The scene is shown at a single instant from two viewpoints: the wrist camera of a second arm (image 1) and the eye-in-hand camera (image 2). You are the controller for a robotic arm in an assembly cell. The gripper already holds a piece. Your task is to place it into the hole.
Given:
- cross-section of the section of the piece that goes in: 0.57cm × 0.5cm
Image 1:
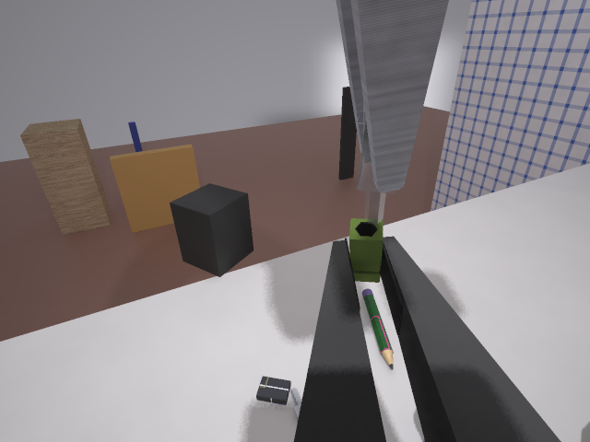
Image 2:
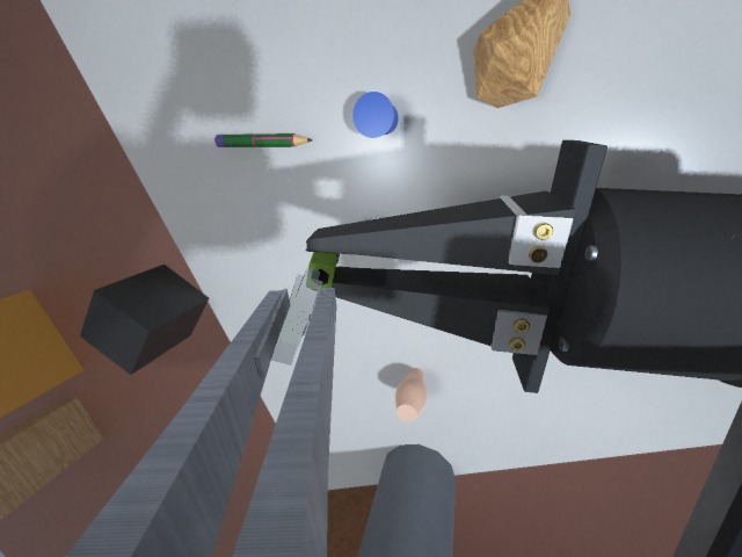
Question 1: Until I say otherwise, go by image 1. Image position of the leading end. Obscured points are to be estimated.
(373, 219)

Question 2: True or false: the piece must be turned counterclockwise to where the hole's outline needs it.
True

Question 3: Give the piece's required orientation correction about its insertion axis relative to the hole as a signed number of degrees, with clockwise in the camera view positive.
-7°

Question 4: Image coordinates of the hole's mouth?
(366, 229)

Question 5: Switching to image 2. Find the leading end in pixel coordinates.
(312, 272)

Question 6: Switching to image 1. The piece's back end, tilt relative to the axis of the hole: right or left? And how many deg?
Right, 2 degrees

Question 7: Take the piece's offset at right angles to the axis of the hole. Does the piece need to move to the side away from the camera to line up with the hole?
No

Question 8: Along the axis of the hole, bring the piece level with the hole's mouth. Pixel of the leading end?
(373, 223)

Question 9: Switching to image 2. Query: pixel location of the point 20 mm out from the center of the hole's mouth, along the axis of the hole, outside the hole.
(312, 305)

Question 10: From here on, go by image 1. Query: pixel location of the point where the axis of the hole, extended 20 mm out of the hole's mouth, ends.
(367, 179)

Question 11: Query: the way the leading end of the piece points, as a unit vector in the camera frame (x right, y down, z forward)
[0.10, 0.71, 0.70]

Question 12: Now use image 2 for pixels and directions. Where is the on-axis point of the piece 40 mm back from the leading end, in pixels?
(290, 334)

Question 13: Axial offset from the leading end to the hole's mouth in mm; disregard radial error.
1.6 mm

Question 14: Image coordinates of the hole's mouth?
(320, 277)

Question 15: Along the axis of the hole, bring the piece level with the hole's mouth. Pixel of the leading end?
(313, 270)

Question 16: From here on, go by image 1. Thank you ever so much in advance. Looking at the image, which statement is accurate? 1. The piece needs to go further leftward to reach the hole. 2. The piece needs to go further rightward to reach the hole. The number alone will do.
1

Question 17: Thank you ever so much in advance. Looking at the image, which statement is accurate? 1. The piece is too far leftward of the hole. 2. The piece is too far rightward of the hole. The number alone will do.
2

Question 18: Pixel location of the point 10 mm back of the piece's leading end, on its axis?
(375, 195)

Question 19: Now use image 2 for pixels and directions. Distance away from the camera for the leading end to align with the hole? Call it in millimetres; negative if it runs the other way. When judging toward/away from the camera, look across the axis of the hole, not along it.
1.8
